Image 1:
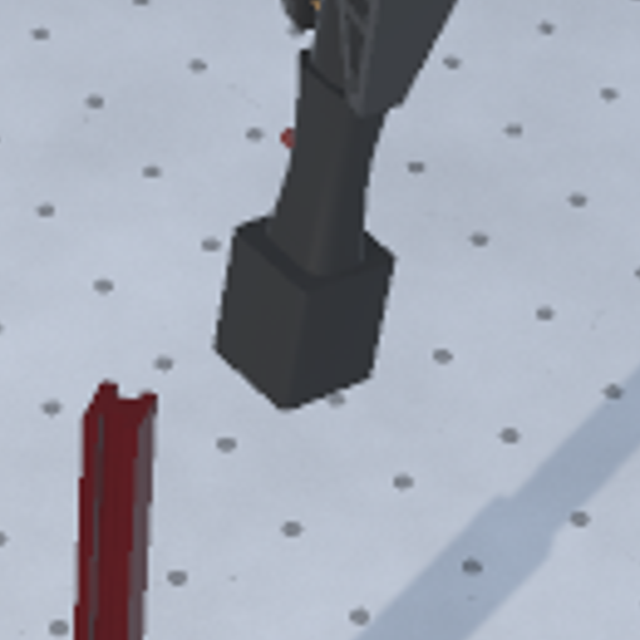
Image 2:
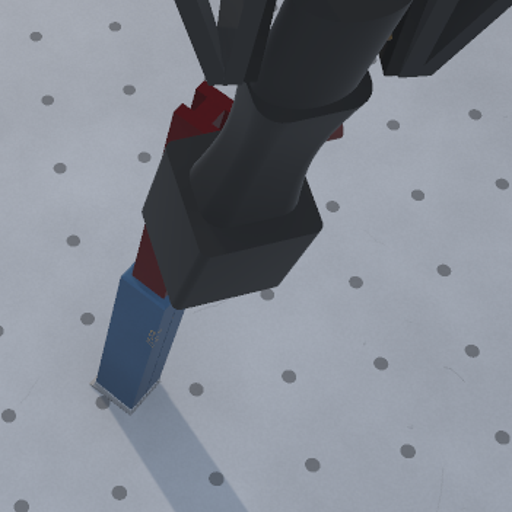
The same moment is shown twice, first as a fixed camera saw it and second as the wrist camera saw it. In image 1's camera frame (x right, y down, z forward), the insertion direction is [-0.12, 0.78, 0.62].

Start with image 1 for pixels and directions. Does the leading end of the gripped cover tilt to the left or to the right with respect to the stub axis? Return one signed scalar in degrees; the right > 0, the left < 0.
-4.7
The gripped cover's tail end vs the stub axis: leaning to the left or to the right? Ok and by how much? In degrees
4.7 degrees right
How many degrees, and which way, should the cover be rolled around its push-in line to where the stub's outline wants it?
34.0° counterclockwise.
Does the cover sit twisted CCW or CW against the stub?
It sits twisted 34.0° CW.
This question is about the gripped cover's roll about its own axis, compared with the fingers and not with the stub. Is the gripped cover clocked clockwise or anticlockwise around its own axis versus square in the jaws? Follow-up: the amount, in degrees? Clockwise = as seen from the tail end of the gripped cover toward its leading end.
12.3 degrees anticlockwise
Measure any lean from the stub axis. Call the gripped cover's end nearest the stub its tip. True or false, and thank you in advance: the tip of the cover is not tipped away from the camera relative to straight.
True
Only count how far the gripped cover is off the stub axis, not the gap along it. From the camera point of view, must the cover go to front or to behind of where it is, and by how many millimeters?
To front, 9.9 mm
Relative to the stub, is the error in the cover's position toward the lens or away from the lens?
Away from the lens
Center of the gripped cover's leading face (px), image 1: (292, 363)
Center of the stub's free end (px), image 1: (120, 405)
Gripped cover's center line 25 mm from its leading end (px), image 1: (315, 239)
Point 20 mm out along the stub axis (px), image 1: (124, 309)
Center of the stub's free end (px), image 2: (209, 110)
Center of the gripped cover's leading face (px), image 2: (210, 246)
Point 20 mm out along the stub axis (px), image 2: (230, 41)
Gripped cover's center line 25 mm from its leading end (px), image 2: (245, 183)
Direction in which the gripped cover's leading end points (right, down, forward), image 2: [-0.07, 0.33, 0.94]
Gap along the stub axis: 2.1 mm
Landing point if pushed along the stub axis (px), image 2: (208, 252)
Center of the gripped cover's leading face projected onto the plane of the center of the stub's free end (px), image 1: (291, 373)
